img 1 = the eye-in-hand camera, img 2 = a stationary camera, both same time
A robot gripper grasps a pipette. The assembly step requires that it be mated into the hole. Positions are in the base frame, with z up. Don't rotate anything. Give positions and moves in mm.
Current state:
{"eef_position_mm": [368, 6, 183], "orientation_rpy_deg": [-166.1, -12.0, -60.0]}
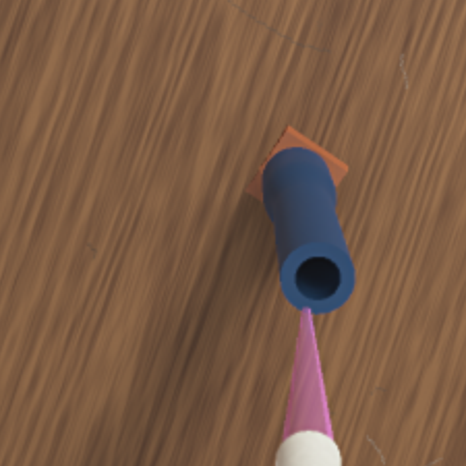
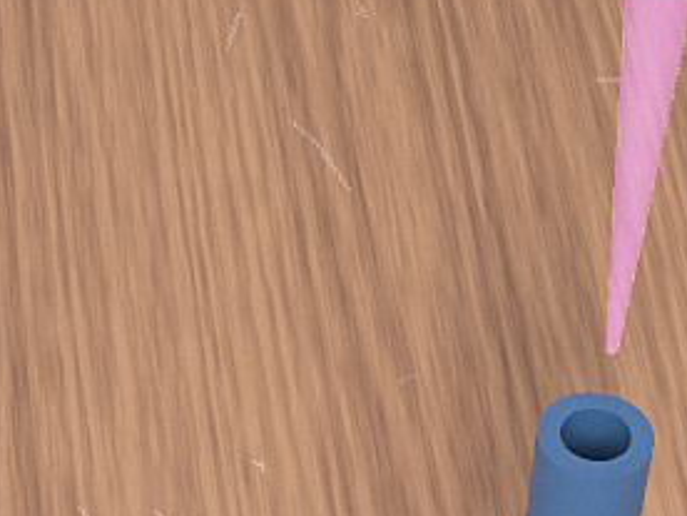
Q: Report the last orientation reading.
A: [-166.1, -12.0, -60.0]
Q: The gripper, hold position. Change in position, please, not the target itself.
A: [0, 0, 0]
